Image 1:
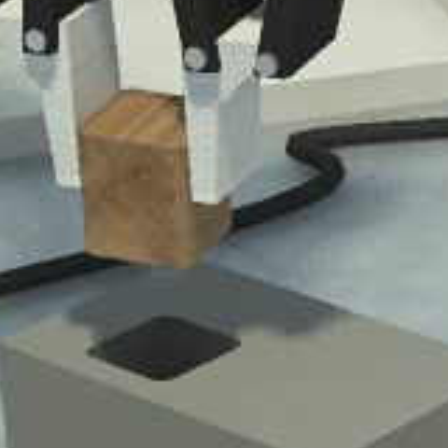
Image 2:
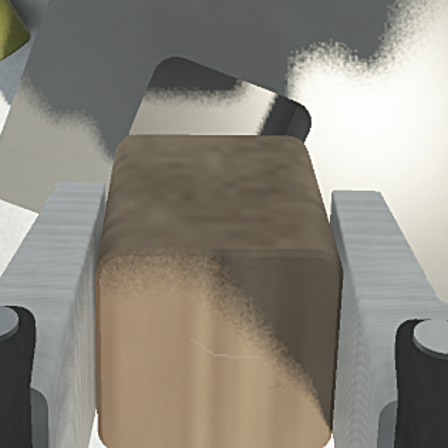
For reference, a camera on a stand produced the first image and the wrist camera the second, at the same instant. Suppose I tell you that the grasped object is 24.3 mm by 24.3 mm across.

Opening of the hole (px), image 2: x=210, y=152
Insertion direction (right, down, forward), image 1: [-0.01, 0.88, 0.47]
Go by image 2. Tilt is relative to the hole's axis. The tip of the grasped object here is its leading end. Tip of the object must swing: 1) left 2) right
2
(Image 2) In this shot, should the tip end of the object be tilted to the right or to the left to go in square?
It should be tilted to the right.
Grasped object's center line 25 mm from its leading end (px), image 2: x=216, y=340
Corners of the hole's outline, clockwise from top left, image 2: x=162, y=49, x=319, y=110, x=255, y=250, x=104, y=194
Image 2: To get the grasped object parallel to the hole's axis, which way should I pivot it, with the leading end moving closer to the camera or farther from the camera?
Farther
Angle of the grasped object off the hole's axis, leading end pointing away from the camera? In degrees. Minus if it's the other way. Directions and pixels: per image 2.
-2
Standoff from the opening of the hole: 25 mm
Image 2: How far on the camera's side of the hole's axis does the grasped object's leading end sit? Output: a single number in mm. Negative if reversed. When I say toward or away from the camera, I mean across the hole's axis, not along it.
1
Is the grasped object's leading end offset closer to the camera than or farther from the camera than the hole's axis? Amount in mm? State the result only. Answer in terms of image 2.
Closer, 1 mm
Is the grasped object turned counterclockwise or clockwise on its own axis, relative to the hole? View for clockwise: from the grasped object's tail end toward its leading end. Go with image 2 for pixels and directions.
Counterclockwise
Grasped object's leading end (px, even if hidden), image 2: x=210, y=221
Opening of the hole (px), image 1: x=164, y=347
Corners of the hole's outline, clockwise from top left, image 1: x=78, y=352, x=164, y=312, x=248, y=342, x=163, y=384
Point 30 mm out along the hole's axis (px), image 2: x=205, y=249
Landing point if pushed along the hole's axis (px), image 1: x=168, y=345
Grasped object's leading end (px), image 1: x=159, y=239
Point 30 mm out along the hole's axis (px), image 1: x=152, y=217
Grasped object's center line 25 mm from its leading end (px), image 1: x=153, y=130
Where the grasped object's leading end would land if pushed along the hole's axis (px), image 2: x=213, y=146
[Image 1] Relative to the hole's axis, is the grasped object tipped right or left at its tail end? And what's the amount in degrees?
Right, 2°
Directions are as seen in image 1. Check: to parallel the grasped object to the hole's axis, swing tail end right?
No
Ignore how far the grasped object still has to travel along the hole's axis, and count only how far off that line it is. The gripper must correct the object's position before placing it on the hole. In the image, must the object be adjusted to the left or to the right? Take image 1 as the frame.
To the left
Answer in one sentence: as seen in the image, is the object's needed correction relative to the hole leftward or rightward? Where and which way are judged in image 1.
Its needed correction is leftward.
